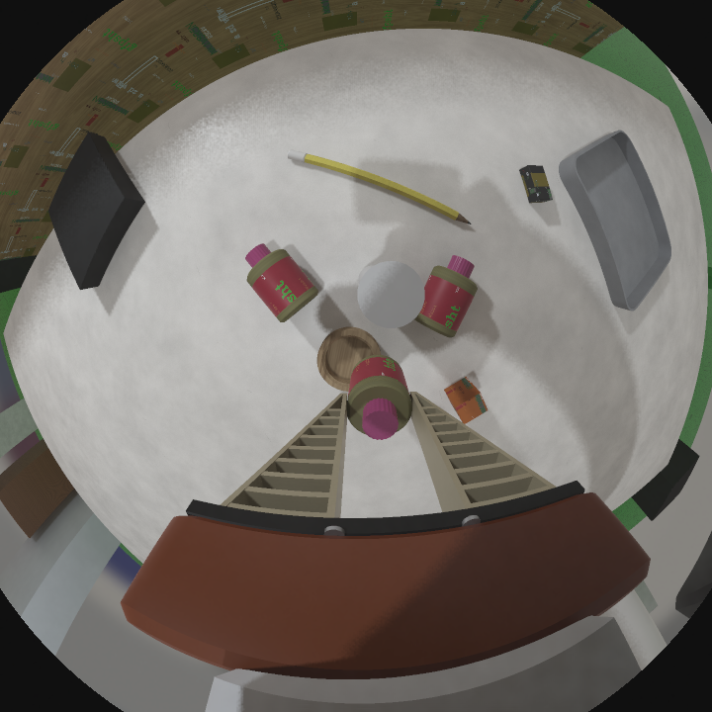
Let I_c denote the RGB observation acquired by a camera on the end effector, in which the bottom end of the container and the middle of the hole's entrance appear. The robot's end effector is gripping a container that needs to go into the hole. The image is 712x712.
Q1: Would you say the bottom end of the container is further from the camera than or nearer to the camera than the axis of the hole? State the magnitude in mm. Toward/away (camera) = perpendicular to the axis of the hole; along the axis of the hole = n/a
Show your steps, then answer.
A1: Leading end at (377, 378), hole at (349, 362)
Gap along the axis ≈ 27.3 mm
Pushed straight in, it lands at (375, 364)
Its miss has a component of 2.4 px further from the camera
Scale that way ≈ 1.24 px/mm
Offset = 2.4 / 1.24 = 1.9 mm
=> Further, 1.9 mm
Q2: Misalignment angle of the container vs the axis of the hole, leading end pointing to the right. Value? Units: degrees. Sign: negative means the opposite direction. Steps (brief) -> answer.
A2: Leading end at (377, 378)
50 mm back along its center line: (380, 421)
If it were straight, that would be at (382, 418)
The difference has a component of 2.7 px to the left
At about 2.02 px/mm, that's 2.7 / 2.02 = 1.3 mm
Its tail end leans asin(1.3 / 50) = 1° that way, so its leading end points to the right
=> 1
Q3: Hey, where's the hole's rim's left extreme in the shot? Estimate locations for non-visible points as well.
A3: (324, 362)
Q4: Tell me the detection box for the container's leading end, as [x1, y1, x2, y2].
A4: [354, 356, 400, 398]
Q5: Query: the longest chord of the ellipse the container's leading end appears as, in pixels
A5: 47 px
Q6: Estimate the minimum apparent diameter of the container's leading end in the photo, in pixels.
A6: 42 px
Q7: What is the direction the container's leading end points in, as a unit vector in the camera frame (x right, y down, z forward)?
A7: [0.04, -0.35, 0.94]
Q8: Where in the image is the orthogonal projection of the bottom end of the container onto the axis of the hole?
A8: (347, 376)
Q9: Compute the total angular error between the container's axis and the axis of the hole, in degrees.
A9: 2°
